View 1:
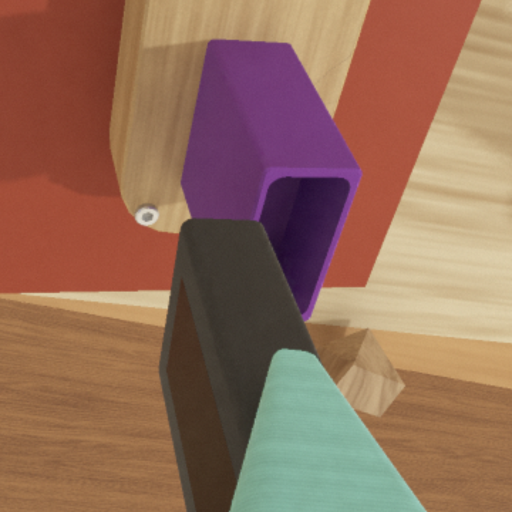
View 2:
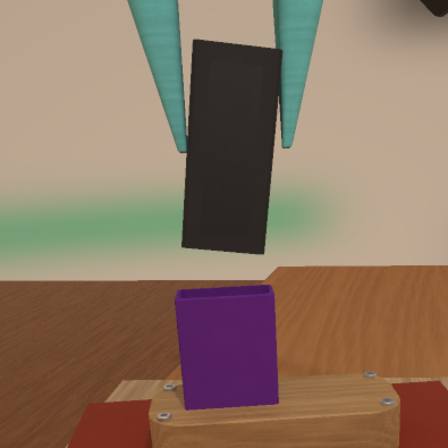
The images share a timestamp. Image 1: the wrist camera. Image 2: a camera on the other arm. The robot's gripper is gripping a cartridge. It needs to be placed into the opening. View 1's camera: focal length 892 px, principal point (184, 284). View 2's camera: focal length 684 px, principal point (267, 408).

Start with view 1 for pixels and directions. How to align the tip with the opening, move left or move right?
Right
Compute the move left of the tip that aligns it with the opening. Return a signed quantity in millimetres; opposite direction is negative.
-13
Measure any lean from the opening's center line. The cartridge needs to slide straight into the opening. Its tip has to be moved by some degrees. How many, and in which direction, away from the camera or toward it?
9 degrees, toward the camera.
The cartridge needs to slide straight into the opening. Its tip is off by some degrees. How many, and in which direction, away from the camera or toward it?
9 degrees, away from the camera.
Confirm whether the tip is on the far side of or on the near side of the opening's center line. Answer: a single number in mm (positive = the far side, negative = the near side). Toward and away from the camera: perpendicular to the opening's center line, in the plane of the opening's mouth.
-7
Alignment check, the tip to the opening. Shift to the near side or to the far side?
Far side
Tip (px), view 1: (208, 302)
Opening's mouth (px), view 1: (289, 252)
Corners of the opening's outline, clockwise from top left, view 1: (271, 176), (354, 177), (304, 317), (231, 319)
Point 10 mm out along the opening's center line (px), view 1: (309, 300)
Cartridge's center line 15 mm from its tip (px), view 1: (230, 376)
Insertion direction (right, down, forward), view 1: [-0.19, -0.68, 0.70]
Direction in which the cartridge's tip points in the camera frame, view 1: [-0.15, -0.57, 0.80]
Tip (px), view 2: (223, 249)
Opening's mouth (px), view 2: (224, 291)
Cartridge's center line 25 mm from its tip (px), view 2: (229, 167)
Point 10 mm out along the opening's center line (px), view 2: (222, 258)
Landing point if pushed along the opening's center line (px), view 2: (225, 282)
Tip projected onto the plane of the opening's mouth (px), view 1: (193, 251)
